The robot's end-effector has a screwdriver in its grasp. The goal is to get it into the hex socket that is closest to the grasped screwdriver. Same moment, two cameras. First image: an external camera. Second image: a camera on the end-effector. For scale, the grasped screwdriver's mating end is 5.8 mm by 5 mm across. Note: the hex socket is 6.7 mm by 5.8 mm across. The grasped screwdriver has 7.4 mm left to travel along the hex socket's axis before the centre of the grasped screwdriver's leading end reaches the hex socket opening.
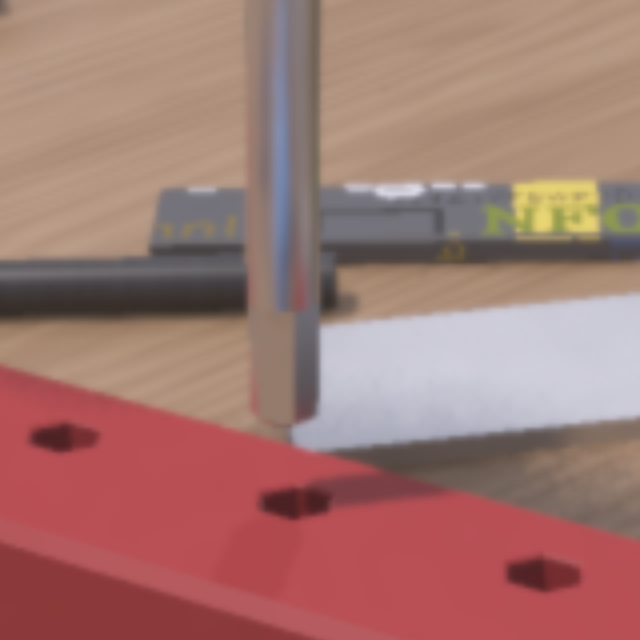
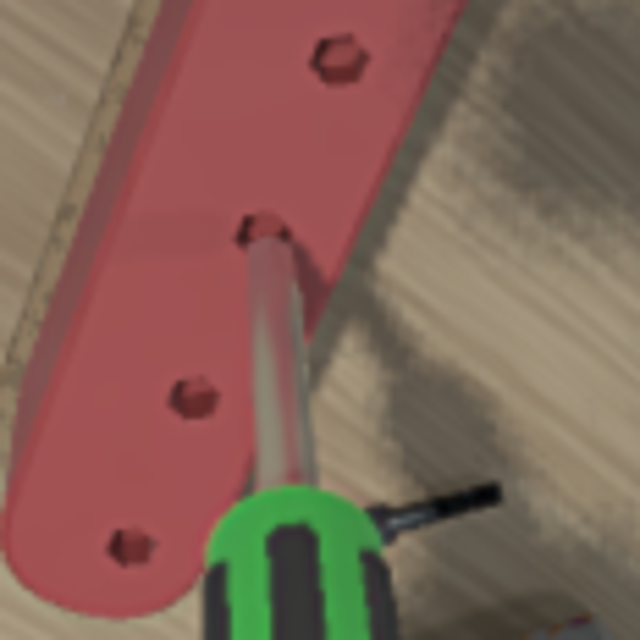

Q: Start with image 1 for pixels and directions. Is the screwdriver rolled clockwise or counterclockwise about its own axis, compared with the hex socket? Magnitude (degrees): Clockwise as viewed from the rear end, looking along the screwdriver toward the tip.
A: counterclockwise, 19°
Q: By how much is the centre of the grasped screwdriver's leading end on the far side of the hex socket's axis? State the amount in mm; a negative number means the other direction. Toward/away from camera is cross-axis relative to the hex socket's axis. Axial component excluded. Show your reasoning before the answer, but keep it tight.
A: Image 1: tip at (284,415), hex socket at (295,501)
Image 2: tip at (268,255), hex socket at (263,237)
Let g be the gap along the axis, d the offset away from image 1's camera, and s the offset to the right in image 1
s ≈ -0.9 mm
In image 1 it looks 6.9 mm out along the axis: 0.91 g + 0.42 d = 6.9
In image 2 it looks 0.4 mm across the axis (right is positive): 0.99 d + 0.15 s = 0.4
Solving: g = 7.3 mm, d = 0.5 mm
Answer: 0.5
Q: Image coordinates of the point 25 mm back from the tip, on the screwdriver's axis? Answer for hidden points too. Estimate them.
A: (283,113)
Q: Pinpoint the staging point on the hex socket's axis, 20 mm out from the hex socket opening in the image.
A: (294,269)
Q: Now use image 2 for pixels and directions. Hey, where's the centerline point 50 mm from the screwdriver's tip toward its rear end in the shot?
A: (288,484)
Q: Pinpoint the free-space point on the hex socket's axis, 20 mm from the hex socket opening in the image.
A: (269,312)
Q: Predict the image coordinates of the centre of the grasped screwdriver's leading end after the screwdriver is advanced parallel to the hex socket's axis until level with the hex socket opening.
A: (266,229)
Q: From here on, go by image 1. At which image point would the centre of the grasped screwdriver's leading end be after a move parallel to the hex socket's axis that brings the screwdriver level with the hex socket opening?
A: (284,498)
